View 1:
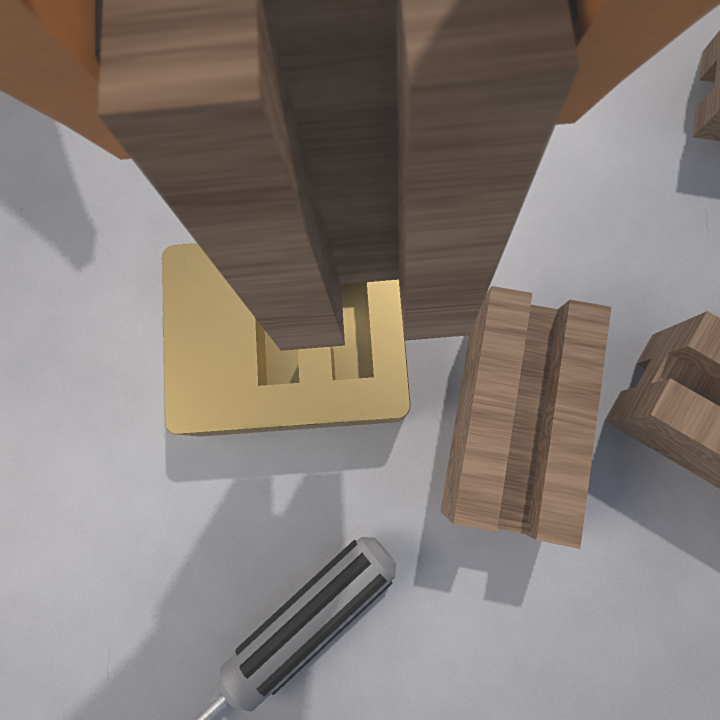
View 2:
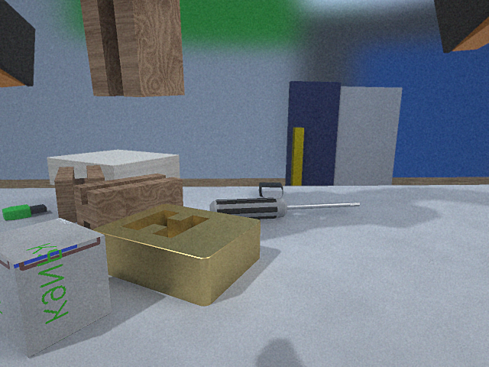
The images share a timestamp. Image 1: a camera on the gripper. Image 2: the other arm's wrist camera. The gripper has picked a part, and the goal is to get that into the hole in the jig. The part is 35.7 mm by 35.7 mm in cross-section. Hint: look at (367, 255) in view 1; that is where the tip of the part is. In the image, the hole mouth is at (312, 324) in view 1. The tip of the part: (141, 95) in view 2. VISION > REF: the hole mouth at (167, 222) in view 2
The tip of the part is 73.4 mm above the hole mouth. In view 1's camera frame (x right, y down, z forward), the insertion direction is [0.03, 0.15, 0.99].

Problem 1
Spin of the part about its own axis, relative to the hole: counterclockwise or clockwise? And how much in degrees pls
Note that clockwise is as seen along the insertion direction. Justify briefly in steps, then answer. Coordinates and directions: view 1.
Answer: Across its lower end, its midline runs from (277, 263) to (459, 247)
Matched to the hole, that would run from (277, 263) to (459, 247)
So it's rolled about 0°
Answer: 0°
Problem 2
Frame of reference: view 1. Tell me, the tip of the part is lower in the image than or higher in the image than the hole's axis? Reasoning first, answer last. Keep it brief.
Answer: Lower end at (367, 255), hole at (312, 324)
Gap along the axis ≈ 73.4 mm
Pushed straight in, it lands at (371, 330)
Its miss has a component of 6.2 px down in the image
Scale that way ≈ 3.08 px/mm
Offset = 6.2 / 3.08 = 2.0 mm
Answer: Lower
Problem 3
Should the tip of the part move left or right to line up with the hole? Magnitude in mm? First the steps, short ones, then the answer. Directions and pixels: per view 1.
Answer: Lower end at (367, 255), hole at (312, 324)
Gap along the axis ≈ 73.4 mm
Pushed straight in, it lands at (371, 330)
Its miss has a component of 59.1 px right
Scale that way ≈ 3.14 px/mm
Offset = 59.1 / 3.14 = 18.8 mm
Answer: Left, 18.8 mm
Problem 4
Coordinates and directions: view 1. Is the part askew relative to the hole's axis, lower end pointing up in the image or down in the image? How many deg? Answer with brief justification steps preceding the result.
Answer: Lower end at (367, 255)
50 mm back along its center line: (344, 78)
If it were straight, that would be at (360, 111)
The difference has a component of 34.4 px up in the image
At about 8.09 px/mm, that's 34.4 / 8.09 = 4.3 mm
Its rear end leans asin(4.3 / 50) = 5° that way, so its lower end points down in the image
Answer: Down, 5°
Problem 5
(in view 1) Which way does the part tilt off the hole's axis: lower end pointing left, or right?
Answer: Right
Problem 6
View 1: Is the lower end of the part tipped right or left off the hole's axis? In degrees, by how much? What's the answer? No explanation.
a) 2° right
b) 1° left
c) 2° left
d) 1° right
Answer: a
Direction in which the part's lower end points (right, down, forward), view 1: [0.06, 0.24, 0.97]
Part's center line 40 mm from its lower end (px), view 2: (133, 19)
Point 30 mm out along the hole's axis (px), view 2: (165, 172)
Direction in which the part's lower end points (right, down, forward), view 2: [0.00, 0.95, 0.30]
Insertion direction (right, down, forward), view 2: [-0.01, 0.98, 0.21]
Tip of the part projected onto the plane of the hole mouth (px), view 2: (147, 215)
